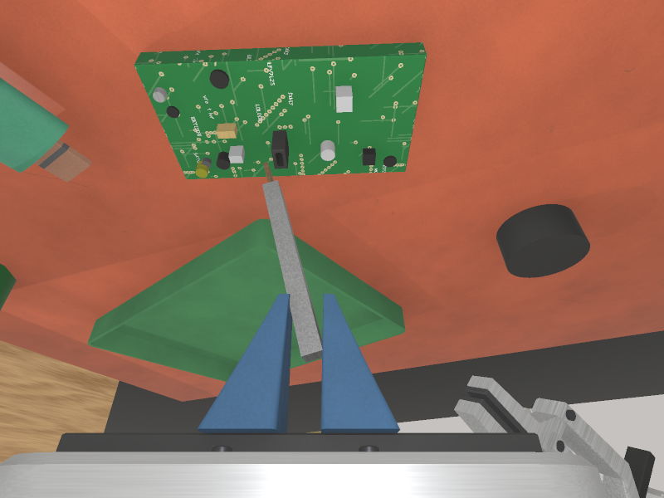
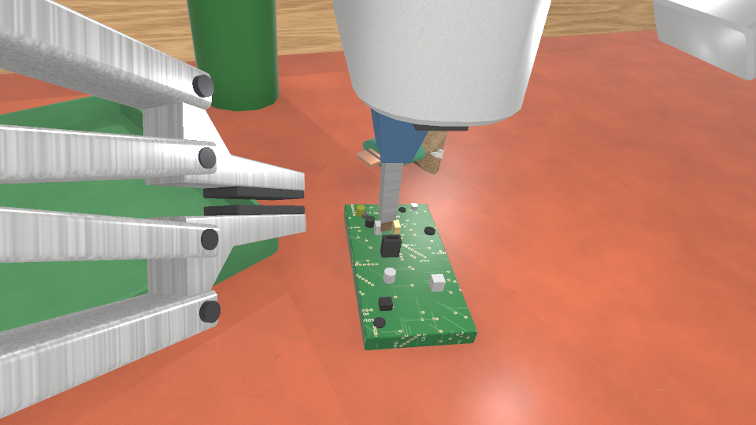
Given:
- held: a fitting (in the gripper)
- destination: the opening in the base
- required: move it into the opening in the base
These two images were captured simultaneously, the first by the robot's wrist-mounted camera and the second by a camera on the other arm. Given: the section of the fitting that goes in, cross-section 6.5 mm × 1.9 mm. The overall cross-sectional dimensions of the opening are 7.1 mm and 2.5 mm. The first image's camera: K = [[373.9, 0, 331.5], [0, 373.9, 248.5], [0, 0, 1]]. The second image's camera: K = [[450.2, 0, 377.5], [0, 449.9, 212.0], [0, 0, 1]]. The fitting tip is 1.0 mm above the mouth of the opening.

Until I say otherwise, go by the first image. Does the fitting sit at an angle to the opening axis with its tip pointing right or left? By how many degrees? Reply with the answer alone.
15° left

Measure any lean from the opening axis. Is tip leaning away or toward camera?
toward

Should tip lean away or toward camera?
away

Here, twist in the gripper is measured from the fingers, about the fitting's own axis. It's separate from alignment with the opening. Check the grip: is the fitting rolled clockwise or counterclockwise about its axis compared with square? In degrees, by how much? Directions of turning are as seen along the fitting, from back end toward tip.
7° counterclockwise

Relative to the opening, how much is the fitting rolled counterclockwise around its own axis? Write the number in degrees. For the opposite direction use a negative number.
+7

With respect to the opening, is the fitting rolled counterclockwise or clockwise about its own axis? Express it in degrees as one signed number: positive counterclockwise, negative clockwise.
+7

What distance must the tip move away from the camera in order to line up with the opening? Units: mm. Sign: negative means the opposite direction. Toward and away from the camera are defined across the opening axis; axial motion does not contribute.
-4

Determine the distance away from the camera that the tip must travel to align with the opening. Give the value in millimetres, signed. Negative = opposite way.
-4
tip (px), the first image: (267, 167)
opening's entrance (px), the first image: (279, 160)
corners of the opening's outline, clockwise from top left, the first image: (275, 153), (281, 153), (283, 166), (277, 166)
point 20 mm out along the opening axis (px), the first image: (276, 194)
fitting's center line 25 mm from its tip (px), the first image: (278, 213)
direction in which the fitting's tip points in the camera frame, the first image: [-0.26, -0.84, 0.48]
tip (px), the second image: (385, 229)
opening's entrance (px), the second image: (392, 237)
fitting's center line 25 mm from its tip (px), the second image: (388, 202)
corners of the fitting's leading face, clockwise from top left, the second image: (380, 229), (390, 227), (391, 230), (380, 232)
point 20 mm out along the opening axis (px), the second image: (397, 209)
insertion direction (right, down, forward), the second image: [-0.11, 0.79, 0.61]
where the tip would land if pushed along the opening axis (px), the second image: (385, 231)
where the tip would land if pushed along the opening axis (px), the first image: (267, 165)
